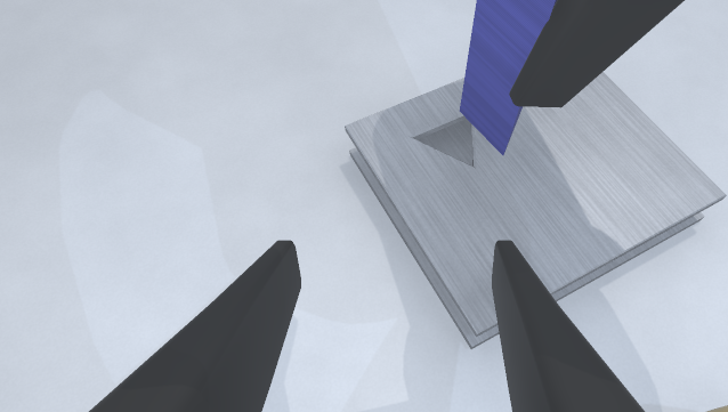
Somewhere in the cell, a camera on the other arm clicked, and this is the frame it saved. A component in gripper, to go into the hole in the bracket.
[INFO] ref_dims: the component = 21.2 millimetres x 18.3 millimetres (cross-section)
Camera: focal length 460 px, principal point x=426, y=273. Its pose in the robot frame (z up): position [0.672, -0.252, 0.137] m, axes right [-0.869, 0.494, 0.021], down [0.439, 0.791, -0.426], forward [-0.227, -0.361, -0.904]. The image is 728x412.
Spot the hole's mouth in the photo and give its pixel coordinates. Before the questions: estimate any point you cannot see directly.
x=452, y=136
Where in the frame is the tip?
x=495, y=123
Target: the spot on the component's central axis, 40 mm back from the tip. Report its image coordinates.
x=525, y=13
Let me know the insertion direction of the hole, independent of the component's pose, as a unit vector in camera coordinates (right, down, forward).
[-0.02, 0.43, 0.90]
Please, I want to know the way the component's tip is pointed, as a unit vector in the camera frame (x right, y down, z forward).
[-0.04, 0.34, 0.94]
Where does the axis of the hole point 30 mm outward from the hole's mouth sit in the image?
x=460, y=62
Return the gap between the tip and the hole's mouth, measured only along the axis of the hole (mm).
10.0 mm
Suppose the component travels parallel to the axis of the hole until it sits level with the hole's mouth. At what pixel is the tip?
x=490, y=145
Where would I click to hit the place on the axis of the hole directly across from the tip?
x=454, y=114
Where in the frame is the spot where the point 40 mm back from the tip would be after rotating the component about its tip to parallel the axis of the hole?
x=521, y=2
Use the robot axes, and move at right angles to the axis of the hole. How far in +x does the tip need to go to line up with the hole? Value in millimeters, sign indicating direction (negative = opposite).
9.5
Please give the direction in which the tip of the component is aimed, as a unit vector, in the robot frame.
[-0.03, -0.09, -1.00]
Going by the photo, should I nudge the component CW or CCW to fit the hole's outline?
Nudge it 21° CCW.
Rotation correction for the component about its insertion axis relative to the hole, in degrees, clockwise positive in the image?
-21
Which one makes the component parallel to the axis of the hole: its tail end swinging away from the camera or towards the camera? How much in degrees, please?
Away, 5 degrees
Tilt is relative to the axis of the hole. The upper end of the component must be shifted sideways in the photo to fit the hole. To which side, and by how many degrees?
Left, 2°
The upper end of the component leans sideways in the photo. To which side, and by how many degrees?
Right, 2°
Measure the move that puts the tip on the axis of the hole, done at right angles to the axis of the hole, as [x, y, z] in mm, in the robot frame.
[9.5, -9.3, 0.0]
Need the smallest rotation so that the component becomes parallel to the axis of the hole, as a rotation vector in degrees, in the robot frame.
[5, -2, 0]
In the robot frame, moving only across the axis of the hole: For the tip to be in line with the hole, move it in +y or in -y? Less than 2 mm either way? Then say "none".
-y
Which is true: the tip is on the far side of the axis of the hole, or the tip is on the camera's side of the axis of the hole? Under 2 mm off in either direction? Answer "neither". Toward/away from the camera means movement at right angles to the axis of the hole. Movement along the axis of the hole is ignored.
neither
